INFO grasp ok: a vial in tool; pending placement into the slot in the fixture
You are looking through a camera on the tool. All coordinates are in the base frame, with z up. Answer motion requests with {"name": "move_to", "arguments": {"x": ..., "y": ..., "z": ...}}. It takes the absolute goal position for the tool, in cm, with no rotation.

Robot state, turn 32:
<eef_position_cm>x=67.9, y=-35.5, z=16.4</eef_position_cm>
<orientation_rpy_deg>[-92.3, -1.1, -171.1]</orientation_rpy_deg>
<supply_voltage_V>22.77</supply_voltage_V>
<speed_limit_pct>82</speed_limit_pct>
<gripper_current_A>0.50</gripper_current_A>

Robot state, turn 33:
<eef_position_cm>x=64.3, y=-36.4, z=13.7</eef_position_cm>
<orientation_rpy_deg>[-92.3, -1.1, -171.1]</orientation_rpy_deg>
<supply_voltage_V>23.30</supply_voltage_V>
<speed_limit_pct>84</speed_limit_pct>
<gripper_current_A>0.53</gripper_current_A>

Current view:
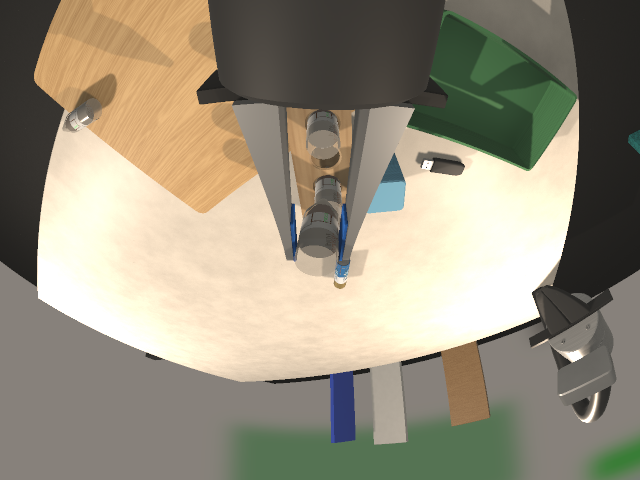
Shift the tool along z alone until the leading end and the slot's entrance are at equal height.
{"name": "move_to", "arguments": {"x": 64.3, "y": -36.4, "z": 8.1}}

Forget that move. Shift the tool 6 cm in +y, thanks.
{"name": "move_to", "arguments": {"x": 64.3, "y": -30.4, "z": 13.7}}
